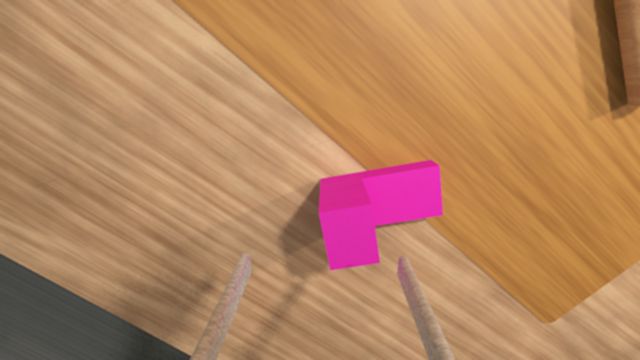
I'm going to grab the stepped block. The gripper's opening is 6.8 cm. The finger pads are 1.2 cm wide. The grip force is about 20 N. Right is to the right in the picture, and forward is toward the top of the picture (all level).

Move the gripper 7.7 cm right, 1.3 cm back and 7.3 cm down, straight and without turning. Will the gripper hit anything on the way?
Yes

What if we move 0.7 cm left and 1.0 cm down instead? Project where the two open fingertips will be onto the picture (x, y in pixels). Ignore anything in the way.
(241, 253) and (379, 255)

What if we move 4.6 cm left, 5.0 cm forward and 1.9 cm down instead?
(156, 149) and (299, 150)

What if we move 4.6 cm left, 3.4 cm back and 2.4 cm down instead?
(185, 291) and (303, 293)

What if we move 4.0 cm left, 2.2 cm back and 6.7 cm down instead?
(218, 236) and (315, 237)

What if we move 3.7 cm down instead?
(265, 228) and (383, 229)

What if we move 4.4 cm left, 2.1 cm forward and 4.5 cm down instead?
(192, 188) and (308, 189)

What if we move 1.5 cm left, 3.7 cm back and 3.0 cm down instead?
(241, 288) and (355, 290)
